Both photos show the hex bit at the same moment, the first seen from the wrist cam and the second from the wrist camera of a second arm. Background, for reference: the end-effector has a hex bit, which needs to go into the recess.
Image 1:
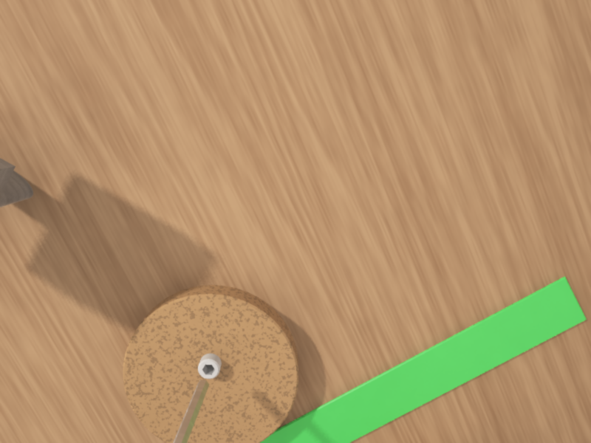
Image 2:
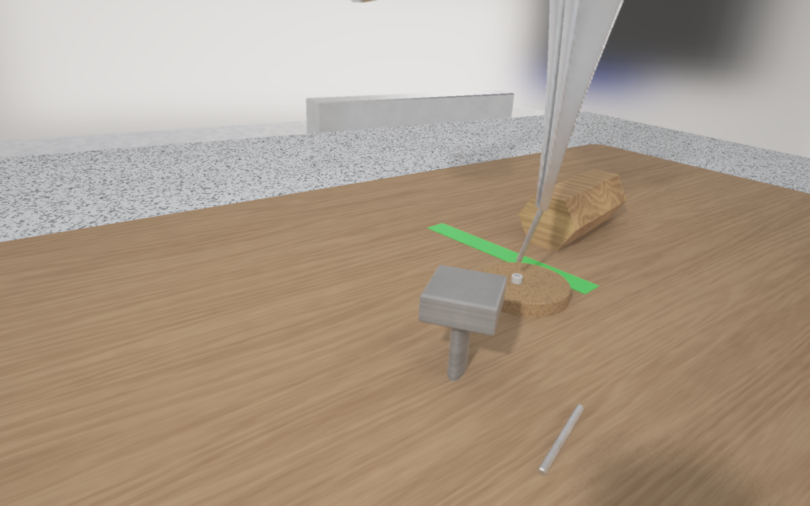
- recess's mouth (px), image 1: (208, 369)
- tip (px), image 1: (203, 383)
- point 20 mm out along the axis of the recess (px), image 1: (195, 409)
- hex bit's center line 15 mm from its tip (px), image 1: (186, 427)
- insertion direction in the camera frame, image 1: [-0.01, -0.20, 0.98]
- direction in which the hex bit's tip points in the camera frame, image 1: [0.11, -0.40, 0.91]
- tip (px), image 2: (518, 261)
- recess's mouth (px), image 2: (517, 275)
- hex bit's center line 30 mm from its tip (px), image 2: (539, 213)
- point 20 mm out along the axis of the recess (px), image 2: (522, 242)
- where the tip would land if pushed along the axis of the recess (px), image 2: (516, 275)
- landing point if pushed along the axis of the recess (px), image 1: (208, 368)

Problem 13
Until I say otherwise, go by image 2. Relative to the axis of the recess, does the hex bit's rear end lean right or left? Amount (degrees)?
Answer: right, 14°

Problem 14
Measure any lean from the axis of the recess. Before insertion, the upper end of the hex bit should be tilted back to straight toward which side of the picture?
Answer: Left

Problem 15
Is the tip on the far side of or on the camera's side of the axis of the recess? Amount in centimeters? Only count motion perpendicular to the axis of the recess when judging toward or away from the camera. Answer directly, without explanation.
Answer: camera's side, 0.01 cm
